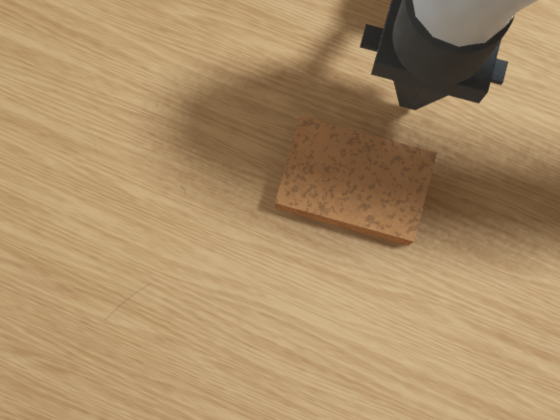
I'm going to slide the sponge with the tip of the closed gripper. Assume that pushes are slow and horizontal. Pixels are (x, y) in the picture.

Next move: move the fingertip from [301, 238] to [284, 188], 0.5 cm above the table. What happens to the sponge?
It slides, and turns clockwise by about 15° (seen from above).

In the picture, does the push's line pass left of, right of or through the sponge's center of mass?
Left of it

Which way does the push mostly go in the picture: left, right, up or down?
up
